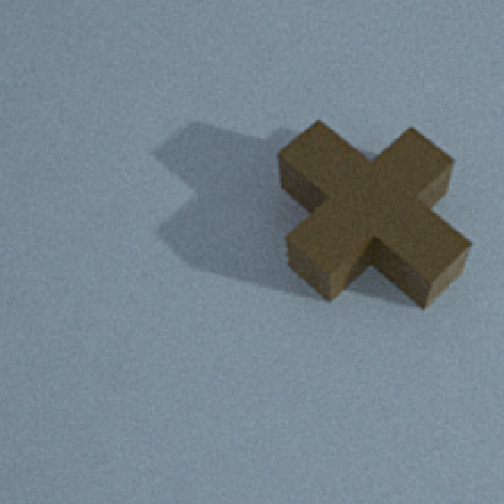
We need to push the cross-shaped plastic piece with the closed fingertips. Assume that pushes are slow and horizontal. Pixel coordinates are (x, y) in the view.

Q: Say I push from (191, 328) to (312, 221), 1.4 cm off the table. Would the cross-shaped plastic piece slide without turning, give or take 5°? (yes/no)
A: no
